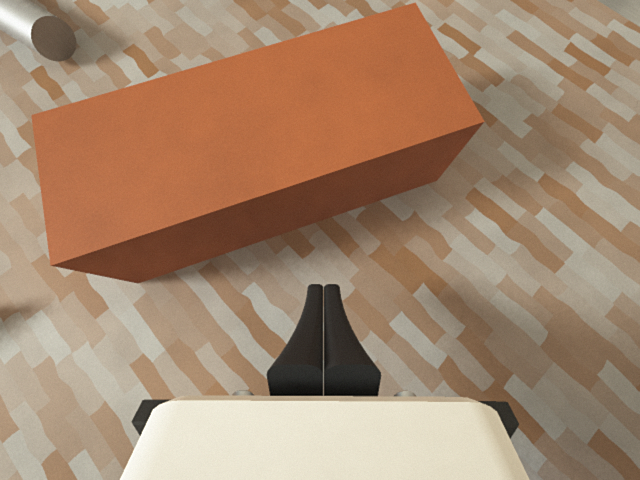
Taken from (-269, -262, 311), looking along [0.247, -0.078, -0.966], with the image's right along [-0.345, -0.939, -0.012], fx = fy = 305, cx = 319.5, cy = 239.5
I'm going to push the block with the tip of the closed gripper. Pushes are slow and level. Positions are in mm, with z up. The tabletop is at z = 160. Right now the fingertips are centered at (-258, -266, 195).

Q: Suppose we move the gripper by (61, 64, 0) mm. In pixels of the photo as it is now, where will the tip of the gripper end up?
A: (126, 206)

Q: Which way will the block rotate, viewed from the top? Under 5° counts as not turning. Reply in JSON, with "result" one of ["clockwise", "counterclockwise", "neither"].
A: {"result": "clockwise"}
